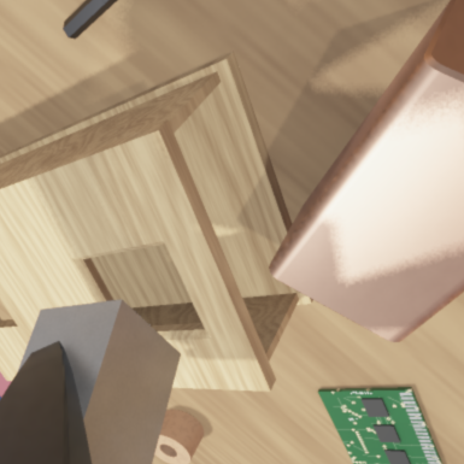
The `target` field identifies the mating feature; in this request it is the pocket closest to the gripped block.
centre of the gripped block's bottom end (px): (110, 330)
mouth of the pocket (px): (139, 297)
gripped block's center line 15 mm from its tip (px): (95, 377)
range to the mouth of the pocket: 16.9 cm
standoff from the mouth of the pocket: 17.1 mm
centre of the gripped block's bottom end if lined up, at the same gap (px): (112, 333)
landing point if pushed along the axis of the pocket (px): (137, 293)
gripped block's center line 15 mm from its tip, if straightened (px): (84, 365)
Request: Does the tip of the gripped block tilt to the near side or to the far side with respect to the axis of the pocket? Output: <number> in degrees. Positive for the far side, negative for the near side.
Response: -12
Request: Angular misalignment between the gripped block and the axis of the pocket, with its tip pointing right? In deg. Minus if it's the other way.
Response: -17
